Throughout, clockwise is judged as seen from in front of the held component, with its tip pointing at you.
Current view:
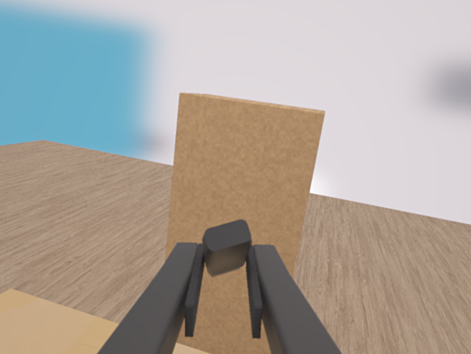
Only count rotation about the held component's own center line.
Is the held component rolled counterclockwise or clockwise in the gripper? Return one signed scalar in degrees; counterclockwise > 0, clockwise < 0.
-19

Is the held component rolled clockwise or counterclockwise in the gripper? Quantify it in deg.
clockwise, 19°
